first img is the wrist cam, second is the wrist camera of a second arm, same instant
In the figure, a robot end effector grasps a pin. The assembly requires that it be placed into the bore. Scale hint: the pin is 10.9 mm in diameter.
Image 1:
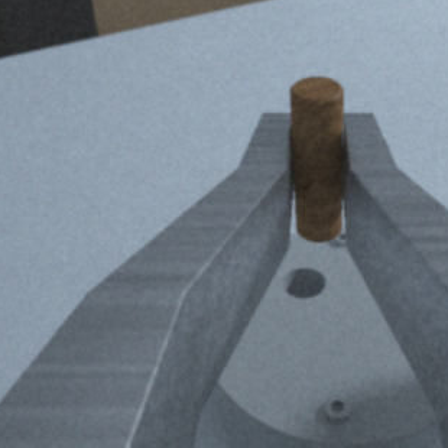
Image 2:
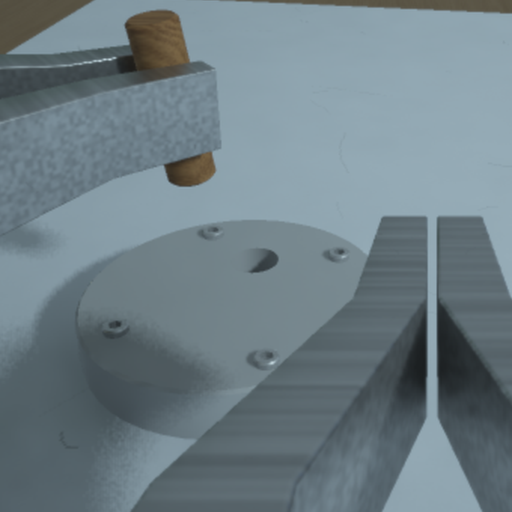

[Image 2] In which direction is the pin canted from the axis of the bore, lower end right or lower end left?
Right
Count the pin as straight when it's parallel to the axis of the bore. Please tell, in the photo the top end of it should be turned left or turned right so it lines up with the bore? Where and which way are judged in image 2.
right
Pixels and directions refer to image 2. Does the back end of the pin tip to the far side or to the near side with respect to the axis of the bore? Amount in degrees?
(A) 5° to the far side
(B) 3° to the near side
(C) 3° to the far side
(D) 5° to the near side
B
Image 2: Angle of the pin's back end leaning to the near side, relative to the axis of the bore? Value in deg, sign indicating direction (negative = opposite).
3
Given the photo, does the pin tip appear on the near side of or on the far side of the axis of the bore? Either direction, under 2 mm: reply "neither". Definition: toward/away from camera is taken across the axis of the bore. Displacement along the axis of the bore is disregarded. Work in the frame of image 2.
Near side
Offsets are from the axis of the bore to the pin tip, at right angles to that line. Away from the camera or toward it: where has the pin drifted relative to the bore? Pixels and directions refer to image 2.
Toward it
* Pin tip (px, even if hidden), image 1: [319, 227]
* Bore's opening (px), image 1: [304, 282]
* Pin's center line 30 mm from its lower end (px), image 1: [317, 119]
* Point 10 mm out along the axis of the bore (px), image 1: [303, 254]
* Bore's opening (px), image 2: [254, 260]
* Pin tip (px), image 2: [192, 176]
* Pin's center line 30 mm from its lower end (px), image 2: [160, 52]
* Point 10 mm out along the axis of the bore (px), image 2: [252, 227]
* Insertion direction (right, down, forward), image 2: [-0.05, 0.89, 0.46]
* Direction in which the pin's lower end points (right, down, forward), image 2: [0.06, 0.85, 0.52]
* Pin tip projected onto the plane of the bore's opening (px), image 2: [204, 288]
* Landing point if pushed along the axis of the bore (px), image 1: [318, 327]
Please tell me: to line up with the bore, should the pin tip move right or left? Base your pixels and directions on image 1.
Left
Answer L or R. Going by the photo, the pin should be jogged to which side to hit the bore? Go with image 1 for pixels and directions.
L
